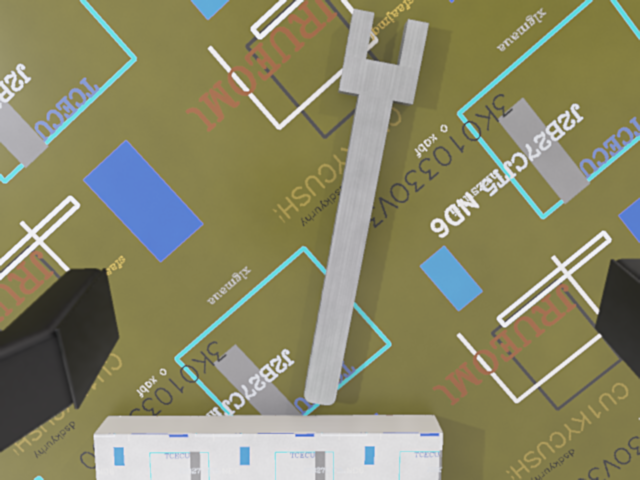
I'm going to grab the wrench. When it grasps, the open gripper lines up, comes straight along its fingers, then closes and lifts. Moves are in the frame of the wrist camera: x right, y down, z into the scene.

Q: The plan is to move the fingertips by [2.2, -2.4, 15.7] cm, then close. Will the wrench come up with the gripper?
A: Yes.
